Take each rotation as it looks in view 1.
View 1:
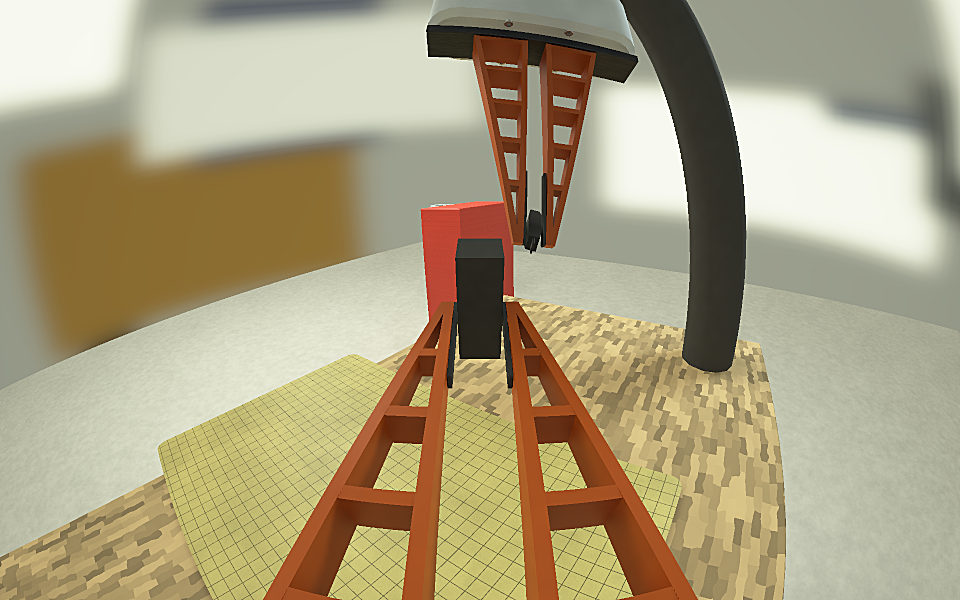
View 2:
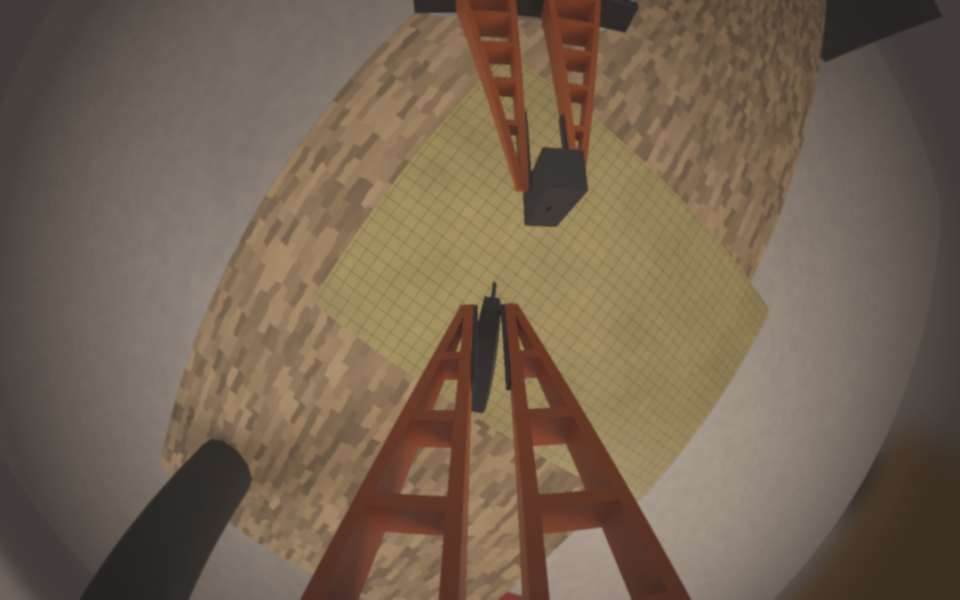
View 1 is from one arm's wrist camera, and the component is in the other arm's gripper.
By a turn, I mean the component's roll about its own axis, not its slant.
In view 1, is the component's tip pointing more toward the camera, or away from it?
toward
